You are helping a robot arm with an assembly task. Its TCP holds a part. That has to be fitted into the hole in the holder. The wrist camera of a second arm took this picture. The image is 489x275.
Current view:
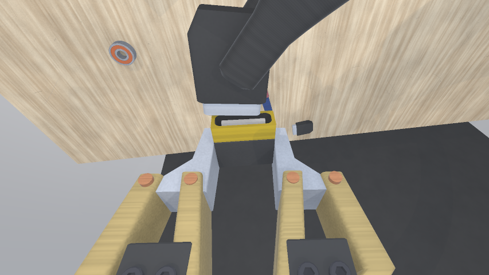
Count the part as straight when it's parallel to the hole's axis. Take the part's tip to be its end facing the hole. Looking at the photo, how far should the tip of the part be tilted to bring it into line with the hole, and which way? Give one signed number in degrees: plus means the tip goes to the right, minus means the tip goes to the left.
4°
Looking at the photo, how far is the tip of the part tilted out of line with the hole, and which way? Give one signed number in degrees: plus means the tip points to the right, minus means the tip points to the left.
-4°
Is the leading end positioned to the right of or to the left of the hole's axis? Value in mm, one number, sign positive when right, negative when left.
-4
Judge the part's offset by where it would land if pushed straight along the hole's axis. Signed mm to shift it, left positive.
-4 mm
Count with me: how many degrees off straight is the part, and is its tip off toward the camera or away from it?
2 degrees, toward the camera.
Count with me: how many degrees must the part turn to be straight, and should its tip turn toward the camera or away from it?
2 degrees, away from the camera.
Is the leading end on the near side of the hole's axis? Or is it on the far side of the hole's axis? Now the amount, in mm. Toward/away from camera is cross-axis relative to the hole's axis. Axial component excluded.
Far side, 2 mm
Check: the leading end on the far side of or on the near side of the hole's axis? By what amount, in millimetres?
Far side, 2 mm
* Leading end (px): [232, 111]
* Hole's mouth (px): [243, 119]
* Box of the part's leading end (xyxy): [203, 106, 260, 116]
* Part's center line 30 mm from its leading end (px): [231, 24]
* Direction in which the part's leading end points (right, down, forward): [-0.09, 0.73, 0.67]
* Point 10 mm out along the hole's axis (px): [242, 97]
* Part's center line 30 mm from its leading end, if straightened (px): [223, 25]
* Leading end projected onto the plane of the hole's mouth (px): [233, 115]
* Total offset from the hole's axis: 5 mm
